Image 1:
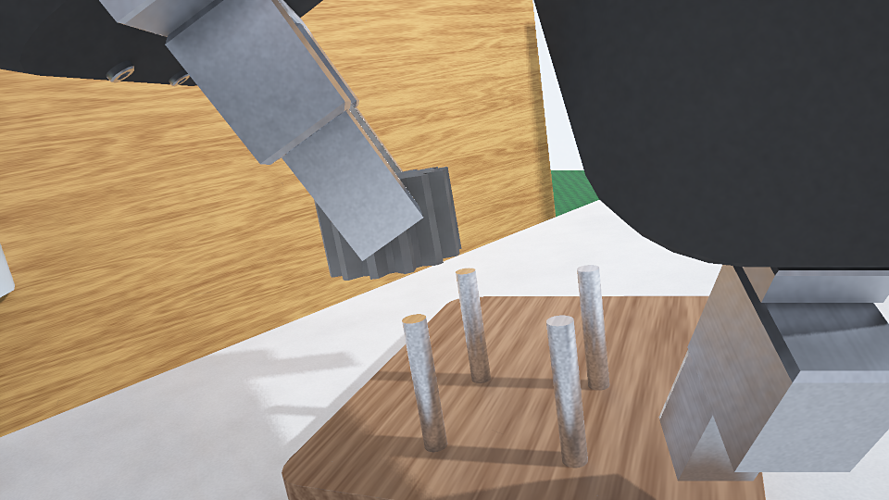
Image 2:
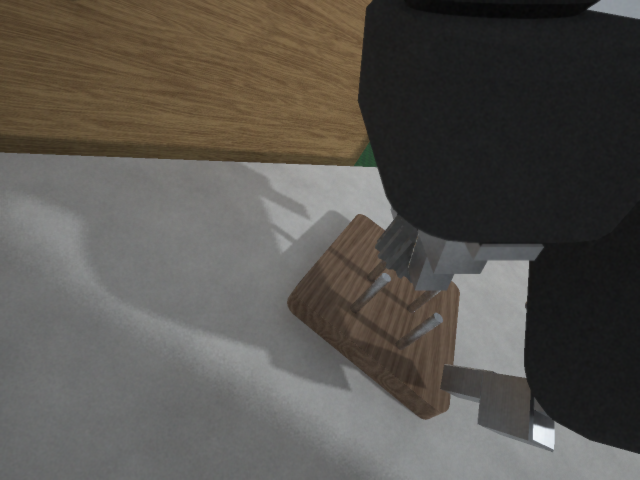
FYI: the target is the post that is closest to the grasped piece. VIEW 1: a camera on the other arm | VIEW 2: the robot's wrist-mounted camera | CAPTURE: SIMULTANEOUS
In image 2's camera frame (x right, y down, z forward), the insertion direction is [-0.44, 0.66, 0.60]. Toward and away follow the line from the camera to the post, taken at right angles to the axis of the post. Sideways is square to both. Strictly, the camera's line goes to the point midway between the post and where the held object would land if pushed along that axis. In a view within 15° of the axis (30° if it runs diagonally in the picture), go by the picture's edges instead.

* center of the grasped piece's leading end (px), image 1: (396, 260)
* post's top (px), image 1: (414, 318)
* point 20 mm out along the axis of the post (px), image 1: (399, 238)
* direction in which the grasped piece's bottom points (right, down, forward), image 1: [0.17, 0.97, 0.20]
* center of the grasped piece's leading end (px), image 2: (400, 259)
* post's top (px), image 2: (386, 277)
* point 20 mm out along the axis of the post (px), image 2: (409, 254)
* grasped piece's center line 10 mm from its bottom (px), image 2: (411, 246)
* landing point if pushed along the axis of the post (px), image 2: (383, 276)
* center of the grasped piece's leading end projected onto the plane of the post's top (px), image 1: (406, 319)
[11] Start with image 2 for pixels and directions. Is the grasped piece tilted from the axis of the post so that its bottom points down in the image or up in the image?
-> down
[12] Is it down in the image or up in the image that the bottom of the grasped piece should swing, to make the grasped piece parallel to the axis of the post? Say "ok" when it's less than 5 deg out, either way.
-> ok
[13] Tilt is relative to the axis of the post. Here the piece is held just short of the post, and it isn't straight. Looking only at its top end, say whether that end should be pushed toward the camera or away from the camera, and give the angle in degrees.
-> Toward the camera, 2°
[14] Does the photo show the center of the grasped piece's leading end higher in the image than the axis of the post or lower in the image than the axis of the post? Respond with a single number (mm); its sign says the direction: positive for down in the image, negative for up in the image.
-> -1.4
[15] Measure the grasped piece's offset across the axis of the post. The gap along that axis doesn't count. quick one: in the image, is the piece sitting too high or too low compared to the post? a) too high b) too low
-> a
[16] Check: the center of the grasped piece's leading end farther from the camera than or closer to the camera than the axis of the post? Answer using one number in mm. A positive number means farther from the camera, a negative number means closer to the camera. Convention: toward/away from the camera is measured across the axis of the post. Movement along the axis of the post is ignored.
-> -1.1
